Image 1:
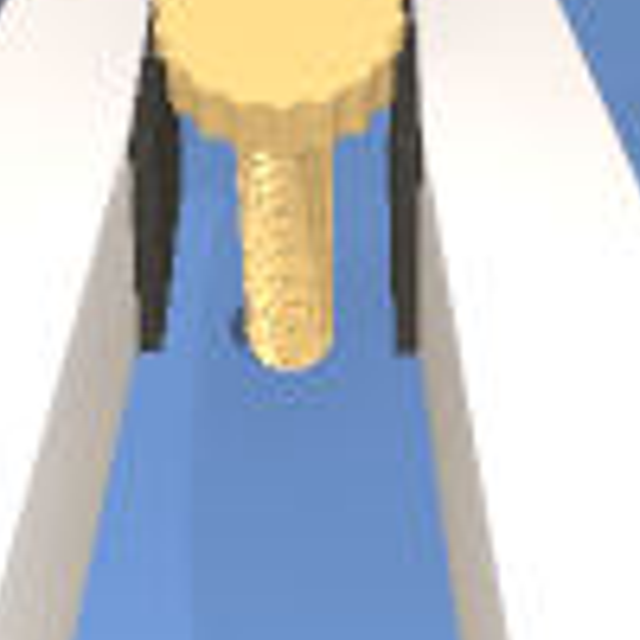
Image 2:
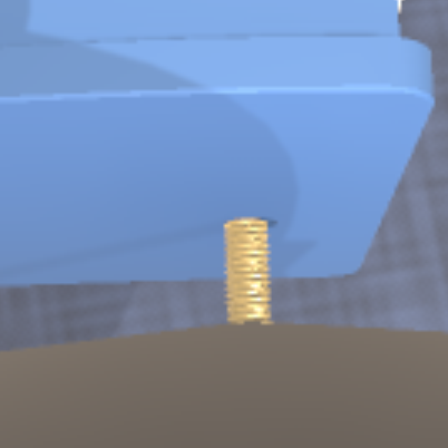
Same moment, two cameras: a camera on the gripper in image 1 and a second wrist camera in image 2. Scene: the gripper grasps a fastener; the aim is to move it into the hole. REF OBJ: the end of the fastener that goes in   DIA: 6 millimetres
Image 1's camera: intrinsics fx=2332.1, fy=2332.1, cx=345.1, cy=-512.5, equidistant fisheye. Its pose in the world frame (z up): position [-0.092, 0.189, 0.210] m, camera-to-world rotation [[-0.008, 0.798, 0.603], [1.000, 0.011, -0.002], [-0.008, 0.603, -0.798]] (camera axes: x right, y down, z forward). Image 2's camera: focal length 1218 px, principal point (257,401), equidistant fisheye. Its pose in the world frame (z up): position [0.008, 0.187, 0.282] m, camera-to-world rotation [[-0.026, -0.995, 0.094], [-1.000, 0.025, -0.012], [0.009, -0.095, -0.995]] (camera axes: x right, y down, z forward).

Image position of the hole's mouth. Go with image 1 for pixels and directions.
(279,327)

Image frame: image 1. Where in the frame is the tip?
(290,335)

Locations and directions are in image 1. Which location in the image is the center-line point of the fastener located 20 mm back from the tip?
(284,171)

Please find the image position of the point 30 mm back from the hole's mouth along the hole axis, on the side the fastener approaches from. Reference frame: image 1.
(272,59)

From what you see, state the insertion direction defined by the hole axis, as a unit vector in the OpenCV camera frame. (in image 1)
[-0.01, 0.80, 0.60]

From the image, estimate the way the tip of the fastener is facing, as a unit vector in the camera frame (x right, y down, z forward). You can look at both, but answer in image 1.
[0.00, 0.79, 0.62]

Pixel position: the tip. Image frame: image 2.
(245,223)

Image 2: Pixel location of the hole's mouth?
(251,223)

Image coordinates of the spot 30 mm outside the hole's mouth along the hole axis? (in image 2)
(257,446)

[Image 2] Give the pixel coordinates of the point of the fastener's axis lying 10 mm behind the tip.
(248,296)

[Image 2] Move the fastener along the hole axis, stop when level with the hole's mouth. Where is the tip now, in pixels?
(245,222)

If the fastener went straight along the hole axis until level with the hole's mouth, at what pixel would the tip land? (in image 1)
(290,337)

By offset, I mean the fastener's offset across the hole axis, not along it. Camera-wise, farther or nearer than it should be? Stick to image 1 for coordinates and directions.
Nearer

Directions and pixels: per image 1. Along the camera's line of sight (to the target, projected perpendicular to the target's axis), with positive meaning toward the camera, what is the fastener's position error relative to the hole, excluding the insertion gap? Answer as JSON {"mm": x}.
{"mm": 1}

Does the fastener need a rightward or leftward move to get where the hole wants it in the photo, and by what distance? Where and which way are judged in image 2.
Rightward, 1 mm

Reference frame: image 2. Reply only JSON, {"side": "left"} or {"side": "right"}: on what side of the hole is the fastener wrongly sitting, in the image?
{"side": "left"}
